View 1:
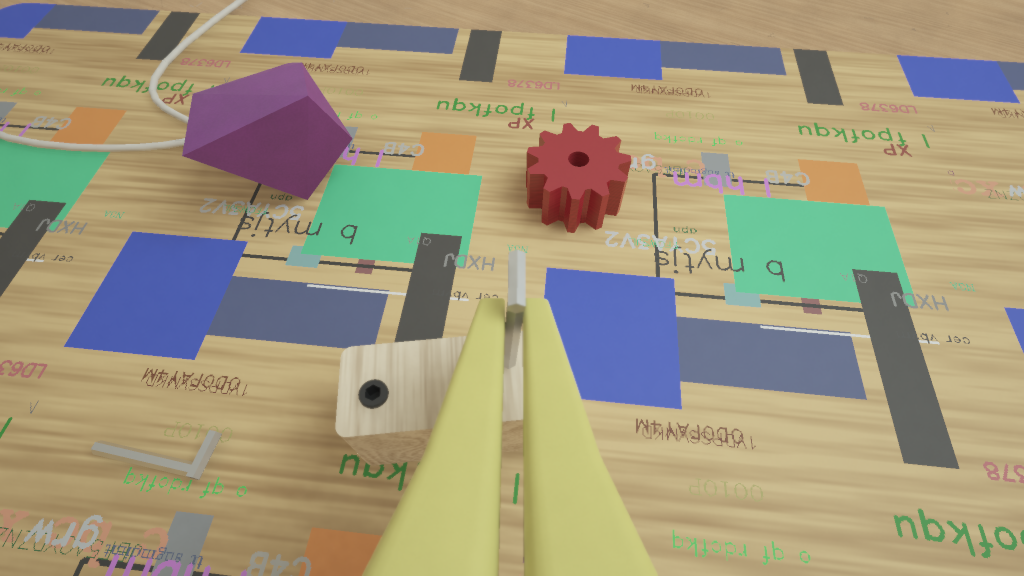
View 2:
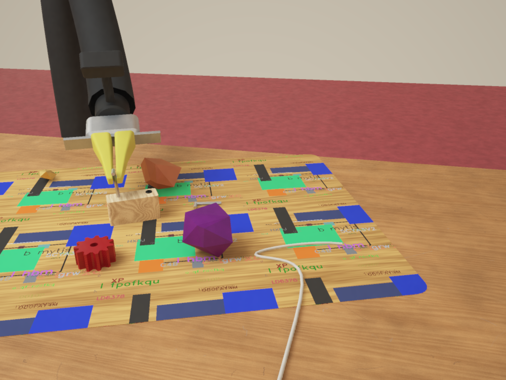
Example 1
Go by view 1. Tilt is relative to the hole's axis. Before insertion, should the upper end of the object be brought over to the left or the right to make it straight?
left

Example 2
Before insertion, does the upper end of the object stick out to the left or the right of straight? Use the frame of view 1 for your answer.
right

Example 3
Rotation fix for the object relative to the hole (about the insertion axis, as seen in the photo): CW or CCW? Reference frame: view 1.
CCW

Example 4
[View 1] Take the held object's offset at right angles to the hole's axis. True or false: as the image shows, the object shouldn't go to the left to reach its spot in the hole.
False
